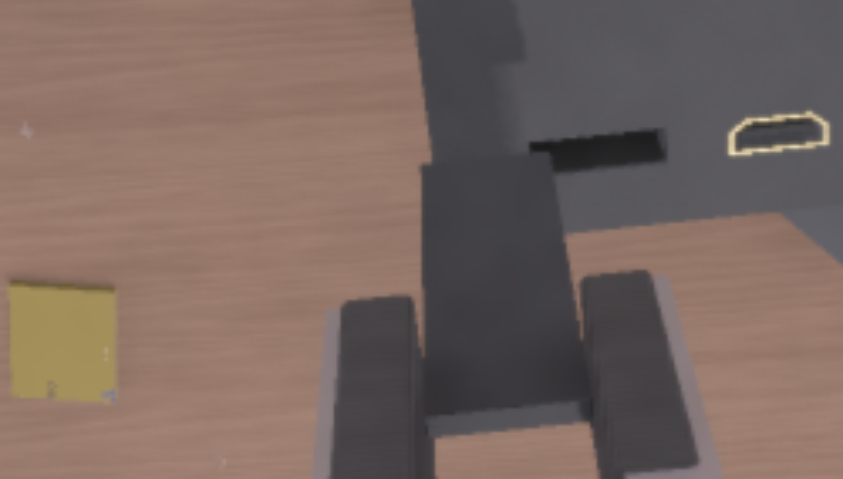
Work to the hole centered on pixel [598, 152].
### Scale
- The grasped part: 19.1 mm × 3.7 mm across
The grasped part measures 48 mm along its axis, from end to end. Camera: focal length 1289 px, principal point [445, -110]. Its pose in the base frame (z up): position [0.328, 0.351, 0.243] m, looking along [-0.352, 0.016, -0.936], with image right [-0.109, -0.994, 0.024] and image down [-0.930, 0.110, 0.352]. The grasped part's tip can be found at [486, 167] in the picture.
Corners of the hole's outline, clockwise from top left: [529, 143], [664, 129], [666, 161], [532, 175]
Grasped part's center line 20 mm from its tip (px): [494, 255]
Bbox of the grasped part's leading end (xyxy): [420, 150, 551, 184]
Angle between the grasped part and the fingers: 0 degrees
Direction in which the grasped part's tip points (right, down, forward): [-0.03, -0.39, 0.92]

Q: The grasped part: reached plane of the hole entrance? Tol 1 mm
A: No
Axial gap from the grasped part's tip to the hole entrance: 12.0 mm
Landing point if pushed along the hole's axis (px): [482, 125]
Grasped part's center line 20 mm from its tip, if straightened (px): [494, 250]
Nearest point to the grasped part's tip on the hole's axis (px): [609, 195]

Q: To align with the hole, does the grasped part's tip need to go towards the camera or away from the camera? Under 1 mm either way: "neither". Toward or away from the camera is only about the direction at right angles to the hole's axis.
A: Away

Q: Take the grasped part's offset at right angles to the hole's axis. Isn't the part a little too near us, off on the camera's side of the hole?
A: Yes

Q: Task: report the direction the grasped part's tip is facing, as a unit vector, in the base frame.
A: [0.04, 0.00, -1.00]

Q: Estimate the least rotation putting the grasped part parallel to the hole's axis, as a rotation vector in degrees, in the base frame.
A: [0, 3, 0]

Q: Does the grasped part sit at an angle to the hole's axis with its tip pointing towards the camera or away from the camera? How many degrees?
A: 2 degrees towards

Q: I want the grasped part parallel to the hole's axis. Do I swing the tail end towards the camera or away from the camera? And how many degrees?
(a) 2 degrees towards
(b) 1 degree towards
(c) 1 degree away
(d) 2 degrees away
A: a

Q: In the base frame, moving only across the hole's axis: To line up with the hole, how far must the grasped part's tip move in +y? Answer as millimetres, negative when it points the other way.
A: -17.8

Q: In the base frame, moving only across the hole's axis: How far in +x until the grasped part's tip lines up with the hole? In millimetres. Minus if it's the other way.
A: -7.2
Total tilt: 3 degrees
